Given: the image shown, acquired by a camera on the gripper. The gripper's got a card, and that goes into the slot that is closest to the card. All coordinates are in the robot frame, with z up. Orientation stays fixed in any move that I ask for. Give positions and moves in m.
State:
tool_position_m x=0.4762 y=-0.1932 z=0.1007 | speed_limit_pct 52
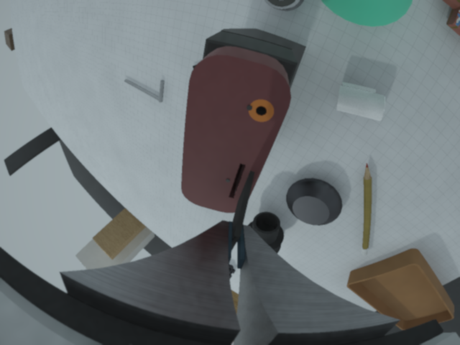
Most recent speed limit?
52%
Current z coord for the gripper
0.1007
